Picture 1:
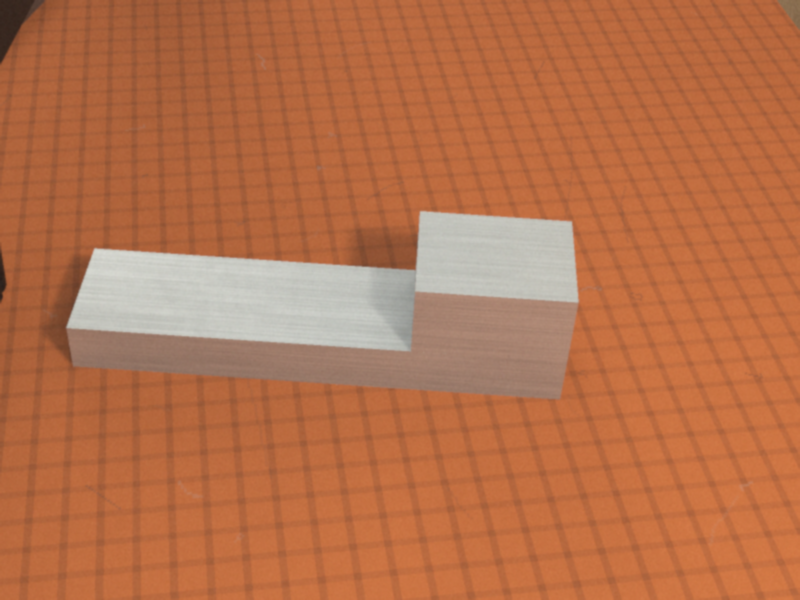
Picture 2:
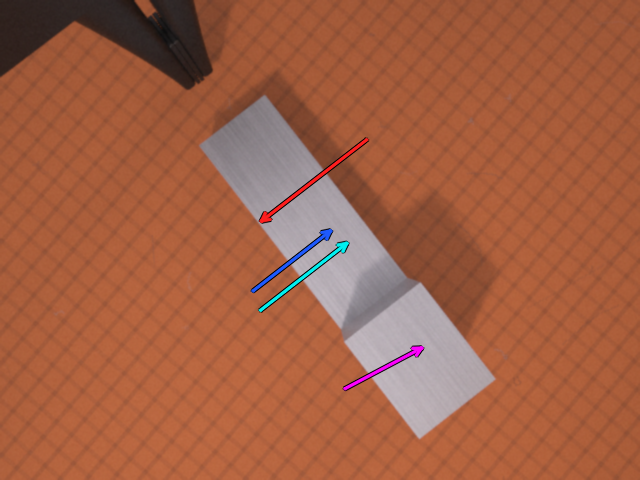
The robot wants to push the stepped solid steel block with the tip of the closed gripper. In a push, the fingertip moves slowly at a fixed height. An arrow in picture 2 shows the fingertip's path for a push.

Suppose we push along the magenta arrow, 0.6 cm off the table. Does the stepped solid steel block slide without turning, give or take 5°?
No.
